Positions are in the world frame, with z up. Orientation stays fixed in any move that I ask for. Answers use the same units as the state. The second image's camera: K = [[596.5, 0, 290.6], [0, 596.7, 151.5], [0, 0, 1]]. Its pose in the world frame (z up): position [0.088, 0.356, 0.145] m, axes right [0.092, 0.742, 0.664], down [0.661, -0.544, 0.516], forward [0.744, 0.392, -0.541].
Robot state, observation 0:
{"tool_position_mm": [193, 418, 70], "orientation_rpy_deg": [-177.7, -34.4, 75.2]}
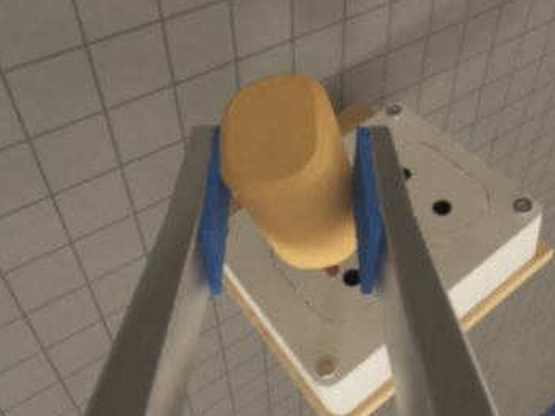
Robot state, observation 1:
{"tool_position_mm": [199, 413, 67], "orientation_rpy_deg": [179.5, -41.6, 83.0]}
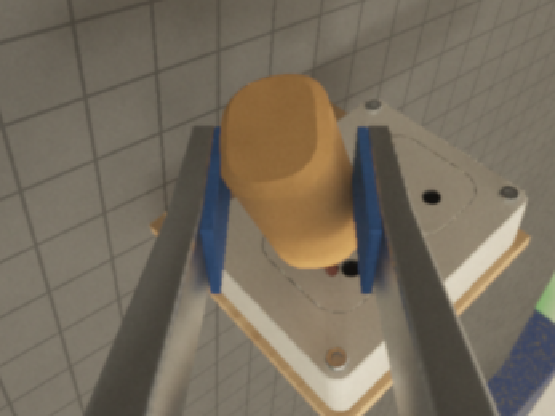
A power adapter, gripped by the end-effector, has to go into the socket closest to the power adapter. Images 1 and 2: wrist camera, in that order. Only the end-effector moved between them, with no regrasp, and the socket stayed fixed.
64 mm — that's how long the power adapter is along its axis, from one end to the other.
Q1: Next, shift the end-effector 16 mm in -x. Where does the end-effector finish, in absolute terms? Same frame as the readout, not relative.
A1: [183, 413, 67]

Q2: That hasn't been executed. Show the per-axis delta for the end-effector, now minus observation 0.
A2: [6, -5, -3]

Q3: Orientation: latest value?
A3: [179.5, -41.6, 83.0]

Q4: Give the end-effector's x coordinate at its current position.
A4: 199 mm
